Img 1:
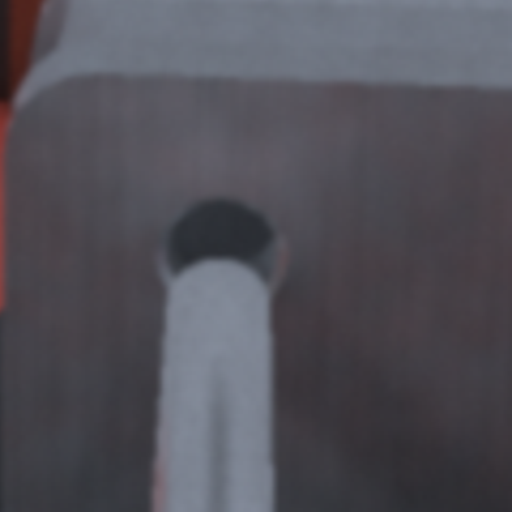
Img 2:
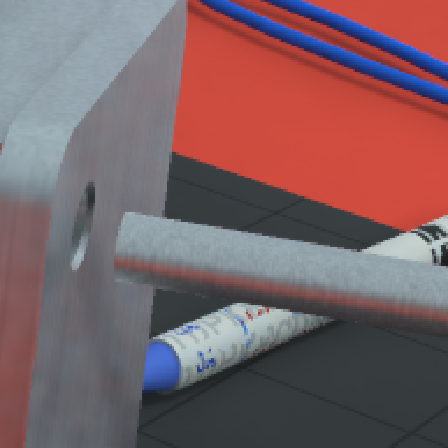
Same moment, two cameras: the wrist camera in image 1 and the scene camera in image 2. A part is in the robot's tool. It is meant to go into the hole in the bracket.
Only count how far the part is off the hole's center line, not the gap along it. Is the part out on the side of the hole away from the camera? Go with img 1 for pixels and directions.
Yes
